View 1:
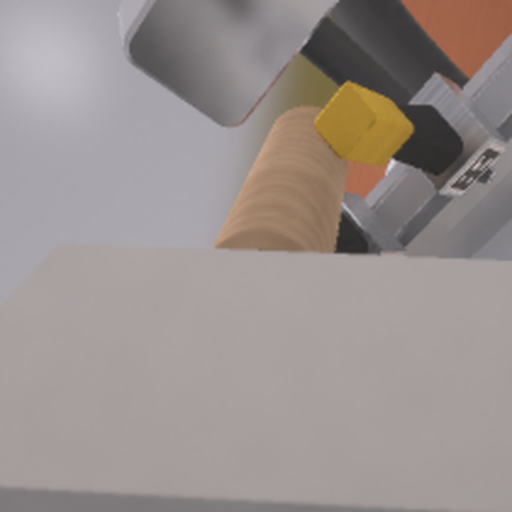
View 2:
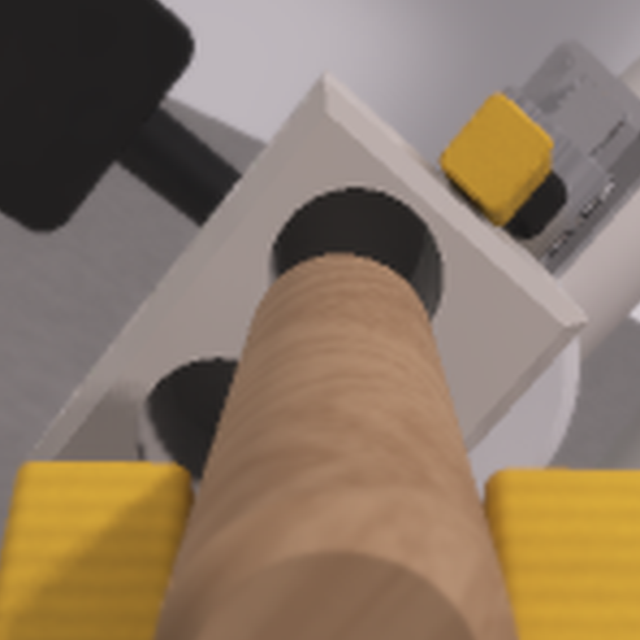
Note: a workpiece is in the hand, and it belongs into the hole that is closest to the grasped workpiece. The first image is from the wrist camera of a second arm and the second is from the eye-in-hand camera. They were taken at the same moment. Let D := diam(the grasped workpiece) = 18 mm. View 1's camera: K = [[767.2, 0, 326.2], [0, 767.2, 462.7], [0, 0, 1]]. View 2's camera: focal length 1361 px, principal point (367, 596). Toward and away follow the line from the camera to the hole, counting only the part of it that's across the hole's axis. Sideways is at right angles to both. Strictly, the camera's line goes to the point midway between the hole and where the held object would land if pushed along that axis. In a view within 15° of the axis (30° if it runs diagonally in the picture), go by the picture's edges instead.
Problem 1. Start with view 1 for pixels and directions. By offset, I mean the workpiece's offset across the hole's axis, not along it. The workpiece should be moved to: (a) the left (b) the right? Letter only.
a

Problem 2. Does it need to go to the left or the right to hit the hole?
left

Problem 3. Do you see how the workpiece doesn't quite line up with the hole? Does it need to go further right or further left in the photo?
It needs to go further left.
